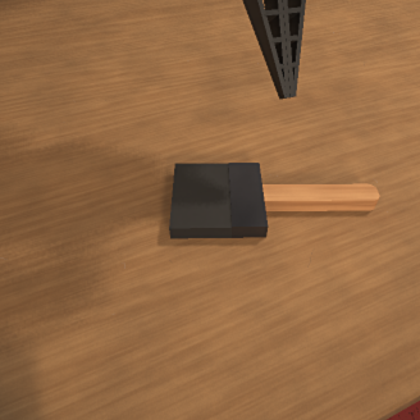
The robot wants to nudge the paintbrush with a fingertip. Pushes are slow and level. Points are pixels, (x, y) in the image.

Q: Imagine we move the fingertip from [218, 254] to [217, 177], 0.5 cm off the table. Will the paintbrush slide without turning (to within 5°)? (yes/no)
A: no
